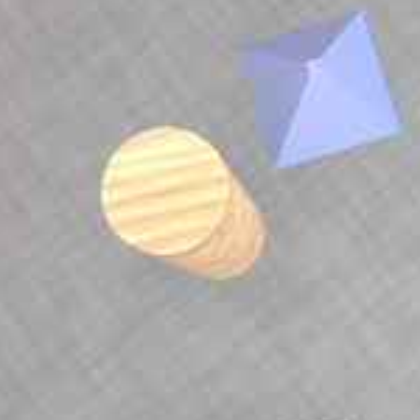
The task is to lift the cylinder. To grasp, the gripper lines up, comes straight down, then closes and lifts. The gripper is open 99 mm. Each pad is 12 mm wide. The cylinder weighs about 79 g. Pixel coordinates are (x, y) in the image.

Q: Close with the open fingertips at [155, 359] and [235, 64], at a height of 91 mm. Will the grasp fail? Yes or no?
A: No
